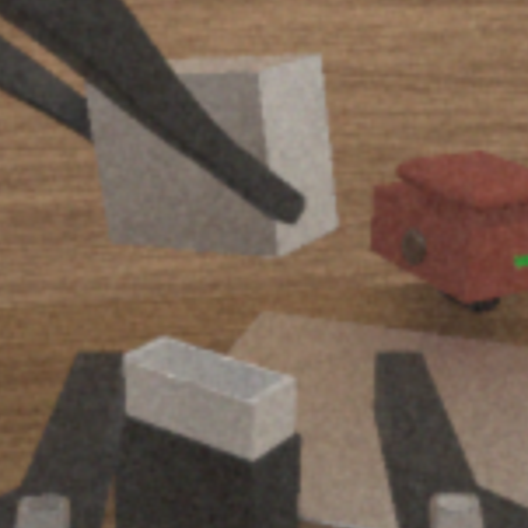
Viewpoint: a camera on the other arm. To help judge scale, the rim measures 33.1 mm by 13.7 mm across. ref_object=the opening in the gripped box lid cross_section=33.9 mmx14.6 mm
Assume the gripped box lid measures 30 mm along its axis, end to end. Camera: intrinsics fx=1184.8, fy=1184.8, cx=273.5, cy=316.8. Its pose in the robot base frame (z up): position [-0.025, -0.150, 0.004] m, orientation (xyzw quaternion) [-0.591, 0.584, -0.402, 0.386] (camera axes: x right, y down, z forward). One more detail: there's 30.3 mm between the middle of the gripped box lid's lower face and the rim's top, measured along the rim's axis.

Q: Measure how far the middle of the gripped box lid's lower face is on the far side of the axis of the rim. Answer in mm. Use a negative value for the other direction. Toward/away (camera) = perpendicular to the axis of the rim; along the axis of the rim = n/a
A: -10.4

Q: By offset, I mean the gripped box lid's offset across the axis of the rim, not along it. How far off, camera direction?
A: 10.4 mm too close to the camera.

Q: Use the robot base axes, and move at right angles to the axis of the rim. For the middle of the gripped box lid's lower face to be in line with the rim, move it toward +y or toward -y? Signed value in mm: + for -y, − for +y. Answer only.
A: -3.3

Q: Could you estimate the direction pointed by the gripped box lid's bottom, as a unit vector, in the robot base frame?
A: [-0.06, -0.14, -0.99]

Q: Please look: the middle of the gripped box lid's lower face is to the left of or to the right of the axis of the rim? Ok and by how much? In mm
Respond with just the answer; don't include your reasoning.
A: 2.9 mm right

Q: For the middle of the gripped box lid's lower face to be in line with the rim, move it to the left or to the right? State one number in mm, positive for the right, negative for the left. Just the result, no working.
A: -2.9

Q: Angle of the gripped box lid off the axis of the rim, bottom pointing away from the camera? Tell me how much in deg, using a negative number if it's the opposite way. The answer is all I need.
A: -4.0

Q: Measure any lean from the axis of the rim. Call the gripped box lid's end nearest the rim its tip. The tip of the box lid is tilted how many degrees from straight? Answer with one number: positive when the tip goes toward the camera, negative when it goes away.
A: +4.0°

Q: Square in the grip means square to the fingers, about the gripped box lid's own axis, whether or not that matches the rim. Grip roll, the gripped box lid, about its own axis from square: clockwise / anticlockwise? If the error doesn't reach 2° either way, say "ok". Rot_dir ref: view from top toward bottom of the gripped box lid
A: anticlockwise

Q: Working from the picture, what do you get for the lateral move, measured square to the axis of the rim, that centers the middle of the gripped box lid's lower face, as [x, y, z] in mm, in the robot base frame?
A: [10.3, 3.3, 0.0]
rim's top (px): (205, 368)
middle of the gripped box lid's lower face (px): (221, 236)
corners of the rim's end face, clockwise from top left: (117, 358), (163, 336), (296, 378), (253, 404)
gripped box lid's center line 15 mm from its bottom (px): (210, 152)
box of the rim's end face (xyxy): [117, 336, 296, 404]
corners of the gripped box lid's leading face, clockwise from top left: (110, 244), (173, 218), (337, 228), (279, 258)
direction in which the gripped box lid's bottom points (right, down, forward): [0.11, 0.94, 0.32]
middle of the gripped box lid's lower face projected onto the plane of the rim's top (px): (220, 391)
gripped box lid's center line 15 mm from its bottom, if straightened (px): (222, 153)
